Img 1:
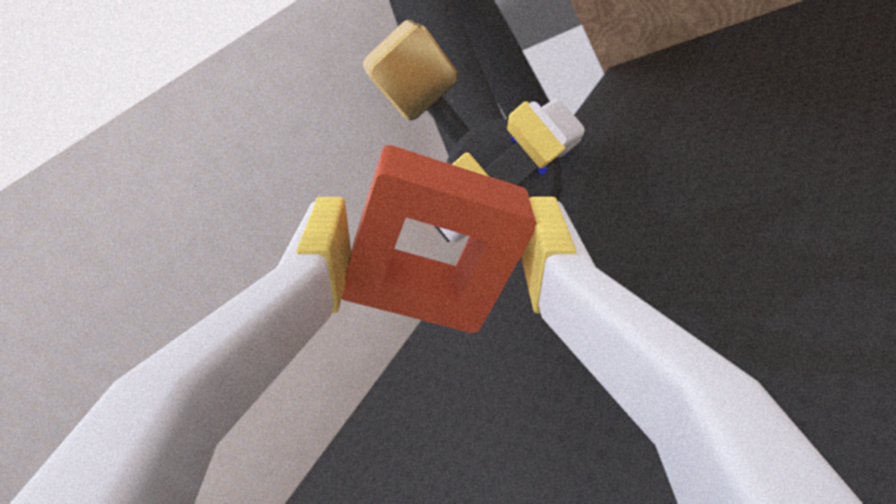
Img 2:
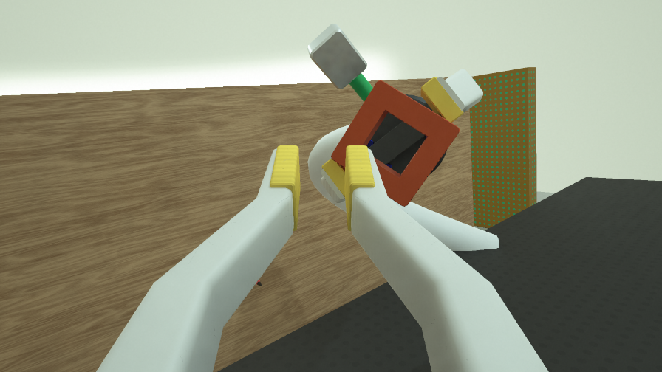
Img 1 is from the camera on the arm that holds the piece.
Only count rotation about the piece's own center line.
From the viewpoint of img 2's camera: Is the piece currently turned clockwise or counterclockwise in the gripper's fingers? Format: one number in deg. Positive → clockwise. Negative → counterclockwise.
-19

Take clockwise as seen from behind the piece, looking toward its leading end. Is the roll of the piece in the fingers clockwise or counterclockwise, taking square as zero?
clockwise

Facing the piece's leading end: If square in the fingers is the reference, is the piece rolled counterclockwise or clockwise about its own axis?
counterclockwise
